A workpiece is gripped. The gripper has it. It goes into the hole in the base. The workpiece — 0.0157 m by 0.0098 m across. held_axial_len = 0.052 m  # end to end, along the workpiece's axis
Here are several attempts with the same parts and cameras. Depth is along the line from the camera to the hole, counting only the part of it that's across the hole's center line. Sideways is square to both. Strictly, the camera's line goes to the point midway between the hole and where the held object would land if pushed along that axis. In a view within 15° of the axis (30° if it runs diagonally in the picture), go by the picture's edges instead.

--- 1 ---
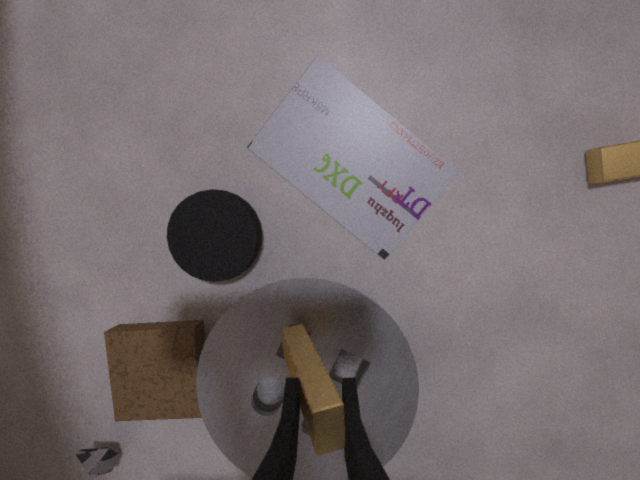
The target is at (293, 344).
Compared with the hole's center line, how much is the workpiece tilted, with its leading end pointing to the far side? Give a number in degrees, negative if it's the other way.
-2.4

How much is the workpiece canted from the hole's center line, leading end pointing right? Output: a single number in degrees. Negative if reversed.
-19.7

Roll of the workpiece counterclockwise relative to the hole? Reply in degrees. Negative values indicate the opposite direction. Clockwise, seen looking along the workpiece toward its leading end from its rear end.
31.3
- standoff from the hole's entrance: 0.010 m

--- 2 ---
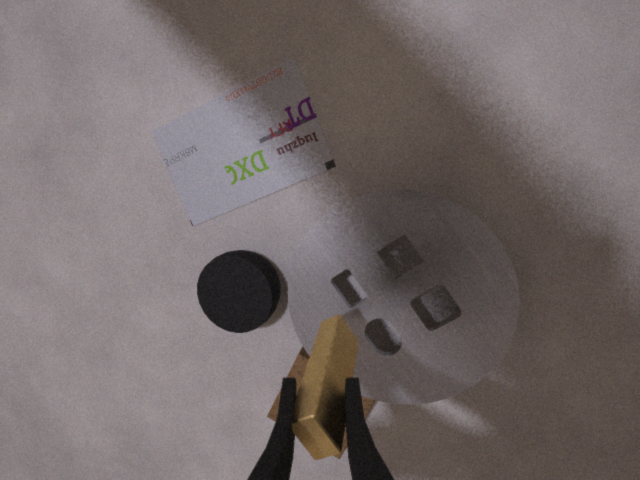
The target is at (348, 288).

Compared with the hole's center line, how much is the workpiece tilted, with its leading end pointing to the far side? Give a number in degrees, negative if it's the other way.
-8.9

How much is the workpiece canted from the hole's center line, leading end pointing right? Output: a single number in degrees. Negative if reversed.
-5.3

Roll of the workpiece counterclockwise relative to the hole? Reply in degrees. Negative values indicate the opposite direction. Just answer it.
-5.8
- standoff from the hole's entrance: 0.019 m

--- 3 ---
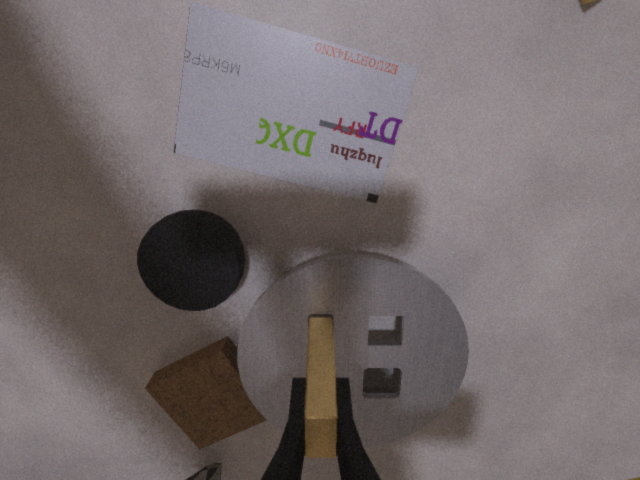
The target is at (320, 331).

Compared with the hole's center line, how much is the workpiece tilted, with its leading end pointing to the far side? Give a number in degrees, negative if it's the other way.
0.0

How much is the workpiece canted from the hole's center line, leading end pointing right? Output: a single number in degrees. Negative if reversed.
0.0

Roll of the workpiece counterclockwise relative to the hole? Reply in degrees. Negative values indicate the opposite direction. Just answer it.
0.0
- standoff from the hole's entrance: 0.002 m

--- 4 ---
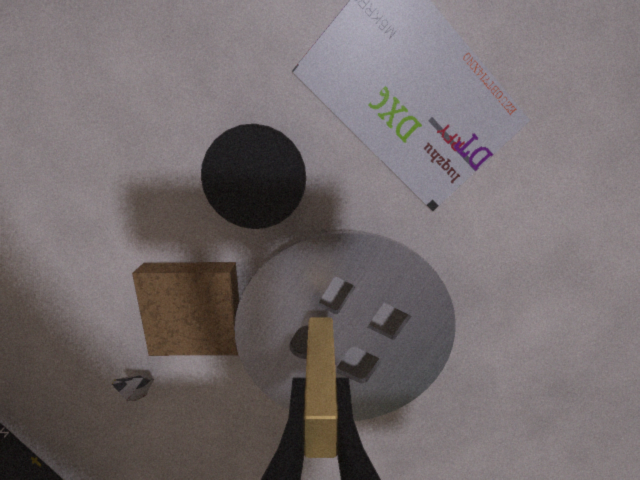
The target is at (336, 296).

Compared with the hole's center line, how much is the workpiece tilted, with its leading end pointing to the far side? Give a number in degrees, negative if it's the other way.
0.0

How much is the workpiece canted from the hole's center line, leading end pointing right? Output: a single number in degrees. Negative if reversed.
0.0

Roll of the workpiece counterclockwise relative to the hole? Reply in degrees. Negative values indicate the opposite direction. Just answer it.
28.6
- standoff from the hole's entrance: 0.012 m

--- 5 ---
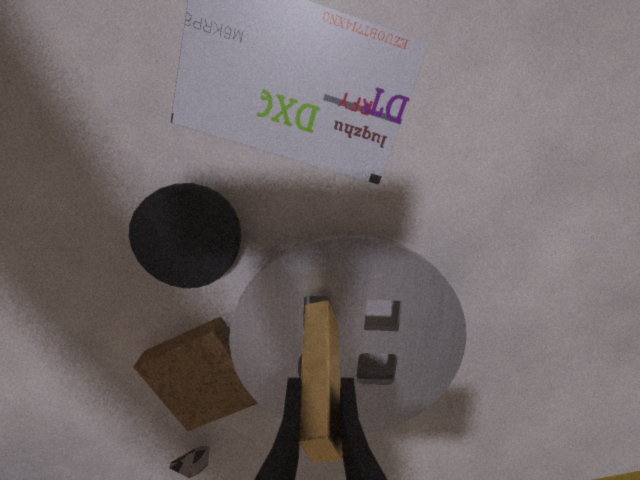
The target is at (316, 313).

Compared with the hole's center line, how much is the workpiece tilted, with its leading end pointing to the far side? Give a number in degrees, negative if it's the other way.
-16.5

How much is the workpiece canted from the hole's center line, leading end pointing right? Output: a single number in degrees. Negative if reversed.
0.5

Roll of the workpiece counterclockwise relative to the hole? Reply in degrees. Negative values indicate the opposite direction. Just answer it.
18.6
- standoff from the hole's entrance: 0.002 m

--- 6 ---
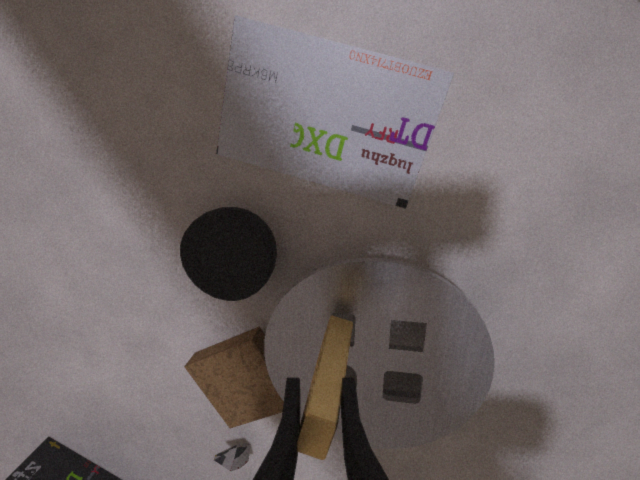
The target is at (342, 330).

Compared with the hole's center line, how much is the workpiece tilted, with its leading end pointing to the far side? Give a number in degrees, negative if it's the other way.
0.0

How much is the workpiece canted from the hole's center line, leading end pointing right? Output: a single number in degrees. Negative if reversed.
0.1

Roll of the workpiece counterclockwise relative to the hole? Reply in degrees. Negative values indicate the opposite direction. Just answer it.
-14.3
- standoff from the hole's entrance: 0.007 m

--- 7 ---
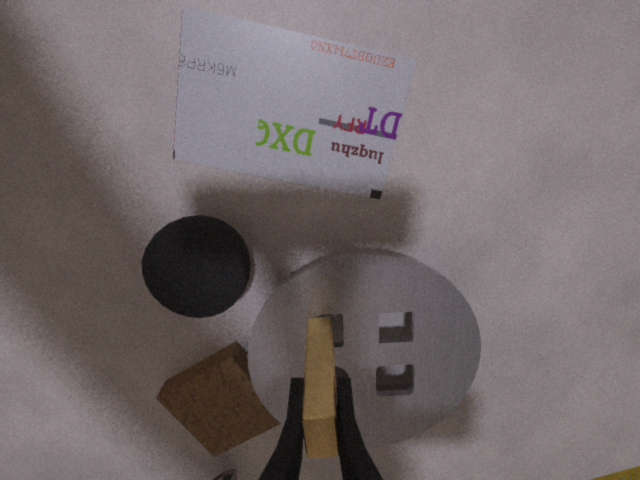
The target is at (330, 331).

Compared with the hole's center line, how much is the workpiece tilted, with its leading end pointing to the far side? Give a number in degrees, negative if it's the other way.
0.0

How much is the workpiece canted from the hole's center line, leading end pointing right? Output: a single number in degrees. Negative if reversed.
1.1

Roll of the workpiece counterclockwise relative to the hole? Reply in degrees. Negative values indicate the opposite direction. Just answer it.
2.8
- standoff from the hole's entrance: 0.000 m
